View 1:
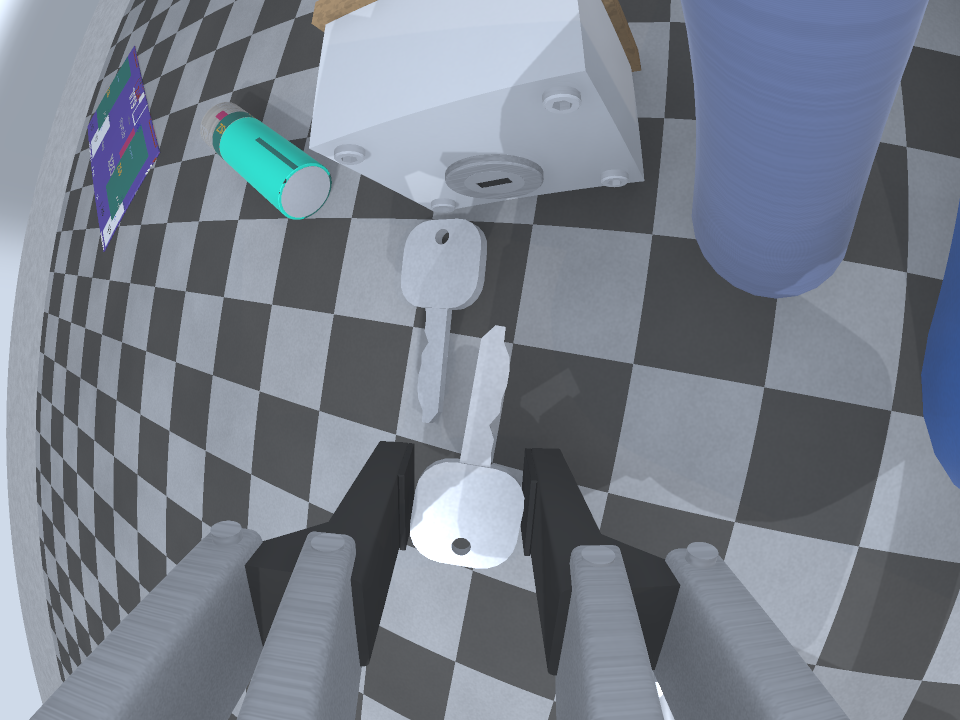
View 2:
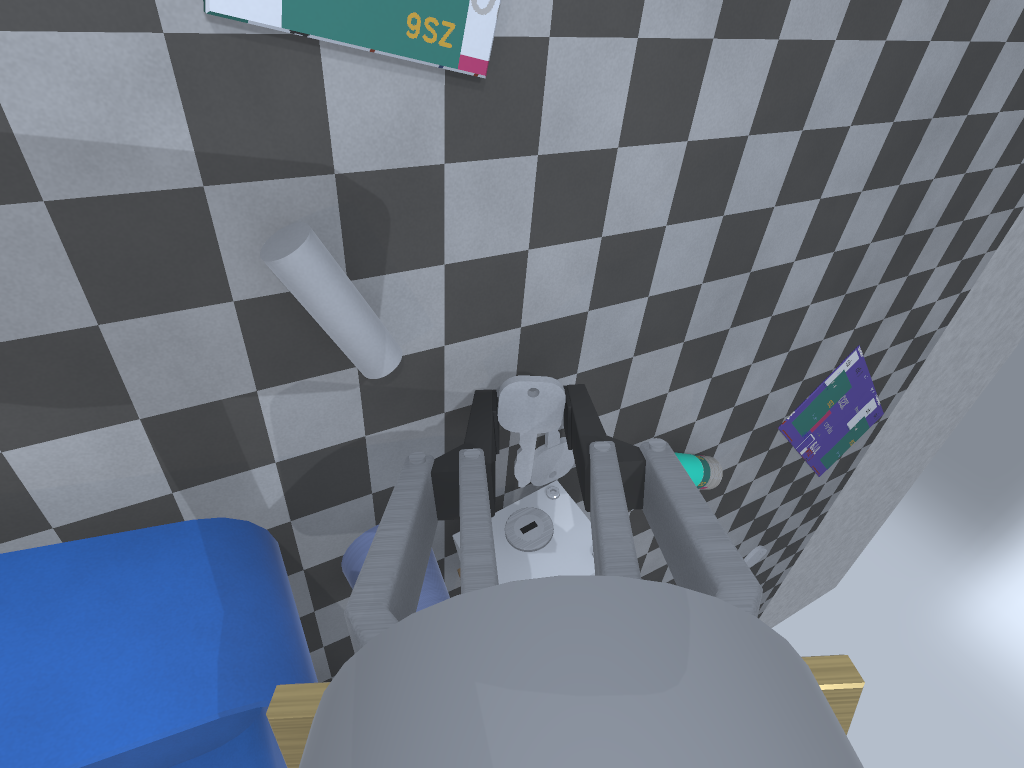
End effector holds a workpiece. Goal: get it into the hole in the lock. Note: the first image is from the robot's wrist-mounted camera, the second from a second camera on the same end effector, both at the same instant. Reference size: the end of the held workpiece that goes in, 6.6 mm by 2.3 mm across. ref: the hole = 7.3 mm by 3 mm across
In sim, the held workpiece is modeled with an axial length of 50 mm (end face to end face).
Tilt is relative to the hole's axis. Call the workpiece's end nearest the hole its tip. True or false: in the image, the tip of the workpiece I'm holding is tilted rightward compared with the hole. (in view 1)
True

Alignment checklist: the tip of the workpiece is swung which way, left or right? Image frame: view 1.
right

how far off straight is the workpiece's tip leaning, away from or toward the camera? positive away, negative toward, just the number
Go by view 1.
-6°

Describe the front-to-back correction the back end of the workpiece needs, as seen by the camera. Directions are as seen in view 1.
Leaning toward the camera

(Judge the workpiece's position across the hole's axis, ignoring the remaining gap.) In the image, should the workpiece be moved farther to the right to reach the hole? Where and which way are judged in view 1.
No

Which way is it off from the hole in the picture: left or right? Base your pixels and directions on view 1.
Right

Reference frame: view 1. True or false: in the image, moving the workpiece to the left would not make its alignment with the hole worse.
True
